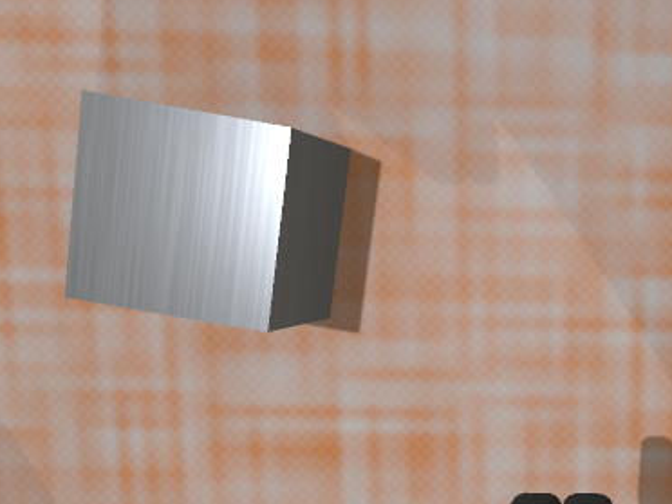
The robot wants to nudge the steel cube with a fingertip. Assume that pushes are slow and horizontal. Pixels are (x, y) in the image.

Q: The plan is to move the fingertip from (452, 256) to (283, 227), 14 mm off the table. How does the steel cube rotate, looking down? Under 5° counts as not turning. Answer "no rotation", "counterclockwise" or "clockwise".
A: no rotation
